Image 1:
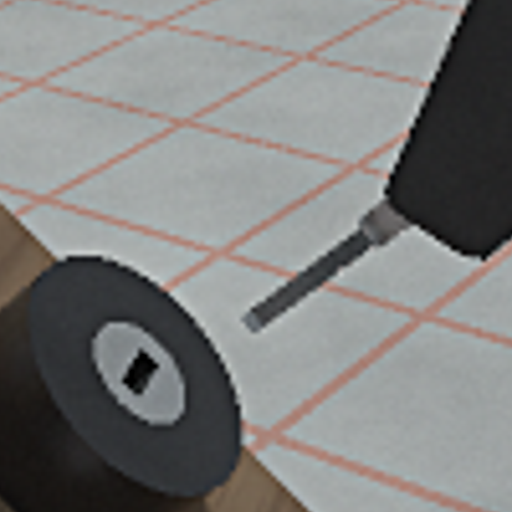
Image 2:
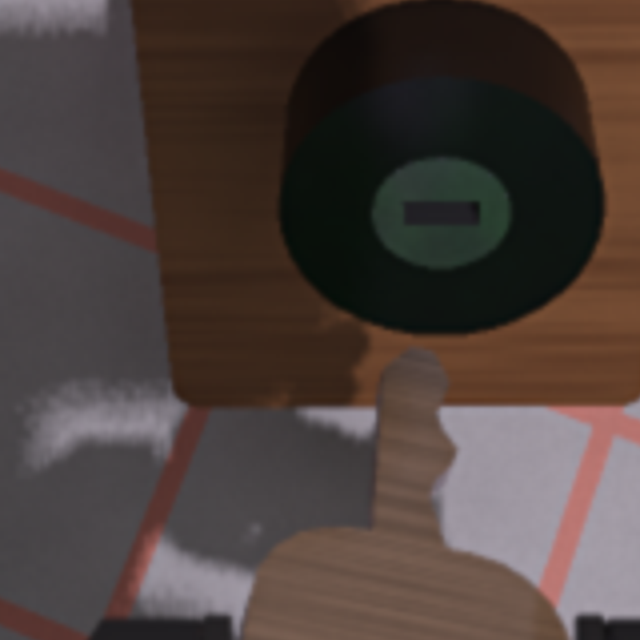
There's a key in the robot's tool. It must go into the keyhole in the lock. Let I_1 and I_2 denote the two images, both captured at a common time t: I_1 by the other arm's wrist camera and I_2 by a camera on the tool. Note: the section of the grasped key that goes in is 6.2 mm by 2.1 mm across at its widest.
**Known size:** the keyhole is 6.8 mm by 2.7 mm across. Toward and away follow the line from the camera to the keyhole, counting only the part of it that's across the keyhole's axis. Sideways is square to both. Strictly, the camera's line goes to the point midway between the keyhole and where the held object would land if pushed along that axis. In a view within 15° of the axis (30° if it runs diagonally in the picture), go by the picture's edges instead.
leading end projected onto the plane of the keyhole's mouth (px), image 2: (416,236)
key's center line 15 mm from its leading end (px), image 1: (358,244)
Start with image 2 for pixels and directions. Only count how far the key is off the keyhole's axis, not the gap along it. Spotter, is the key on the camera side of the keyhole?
No
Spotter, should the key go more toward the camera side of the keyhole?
Yes
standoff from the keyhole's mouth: 15.3 mm
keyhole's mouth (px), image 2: (441,213)
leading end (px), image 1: (251,323)
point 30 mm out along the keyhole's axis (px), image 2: (452,474)
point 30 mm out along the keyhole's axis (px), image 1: (343,212)
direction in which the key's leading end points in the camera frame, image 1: [-0.67, 0.46, 0.58]
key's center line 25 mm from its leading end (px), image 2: (408,618)
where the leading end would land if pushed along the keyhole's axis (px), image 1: (150,400)
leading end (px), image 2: (419,358)
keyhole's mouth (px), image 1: (140,372)
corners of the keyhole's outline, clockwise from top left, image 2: (402,201), (480,201), (479,225), (403,225)
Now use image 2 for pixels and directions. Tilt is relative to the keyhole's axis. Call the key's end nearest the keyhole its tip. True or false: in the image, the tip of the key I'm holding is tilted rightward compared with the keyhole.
True
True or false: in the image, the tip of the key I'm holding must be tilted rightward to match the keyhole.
False
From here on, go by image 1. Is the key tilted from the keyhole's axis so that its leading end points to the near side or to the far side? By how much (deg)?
far side, 2.5 degrees
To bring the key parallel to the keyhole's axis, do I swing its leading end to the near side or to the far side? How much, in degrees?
near side, 2.5 degrees
